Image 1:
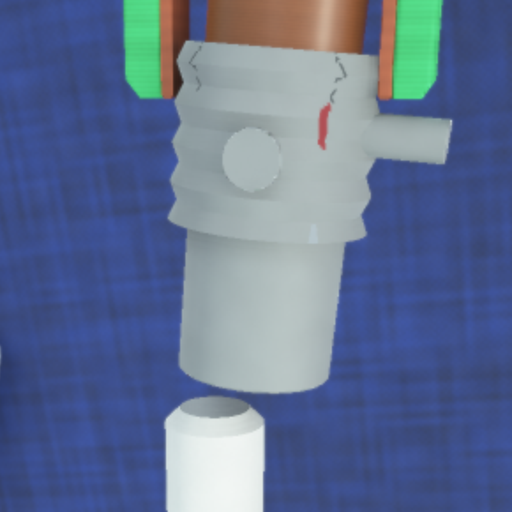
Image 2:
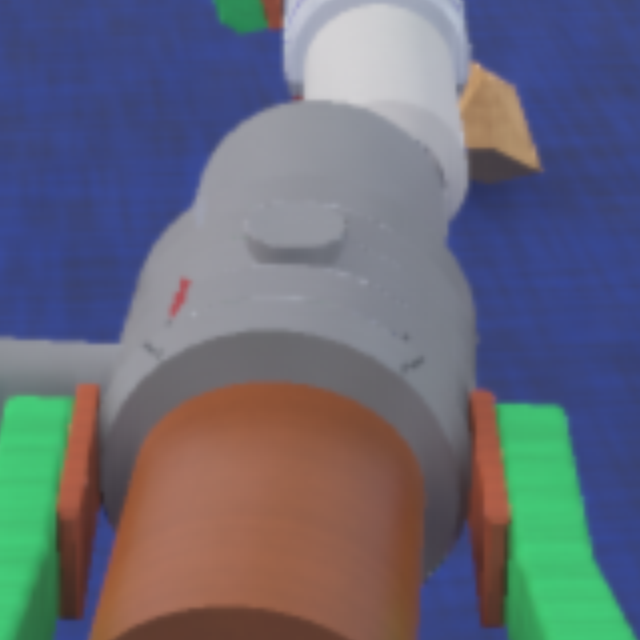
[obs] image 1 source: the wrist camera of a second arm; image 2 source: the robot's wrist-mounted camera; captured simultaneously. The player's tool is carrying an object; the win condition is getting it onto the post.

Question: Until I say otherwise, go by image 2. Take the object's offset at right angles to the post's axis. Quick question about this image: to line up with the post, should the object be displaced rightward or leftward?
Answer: It should be displaced rightward.

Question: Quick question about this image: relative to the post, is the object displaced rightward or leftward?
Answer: It's displaced leftward.

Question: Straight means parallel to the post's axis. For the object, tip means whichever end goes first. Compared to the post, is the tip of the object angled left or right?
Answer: Right.

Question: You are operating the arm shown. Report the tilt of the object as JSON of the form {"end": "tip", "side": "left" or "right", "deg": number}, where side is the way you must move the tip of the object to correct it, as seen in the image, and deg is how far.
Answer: {"end": "tip", "side": "left", "deg": 4}

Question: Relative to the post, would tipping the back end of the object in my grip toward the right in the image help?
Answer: Yes
